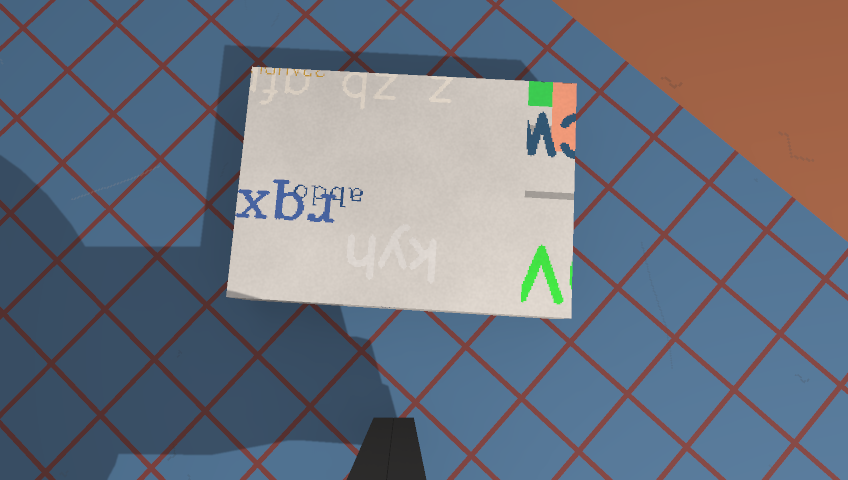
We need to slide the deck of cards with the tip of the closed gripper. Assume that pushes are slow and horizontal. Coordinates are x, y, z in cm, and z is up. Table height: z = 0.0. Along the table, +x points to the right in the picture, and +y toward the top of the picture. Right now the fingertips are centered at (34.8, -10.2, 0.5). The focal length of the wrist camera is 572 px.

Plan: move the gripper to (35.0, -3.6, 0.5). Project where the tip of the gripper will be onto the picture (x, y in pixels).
(406, 190)

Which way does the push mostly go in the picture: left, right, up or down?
up

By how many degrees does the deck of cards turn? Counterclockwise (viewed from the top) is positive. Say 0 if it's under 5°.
0
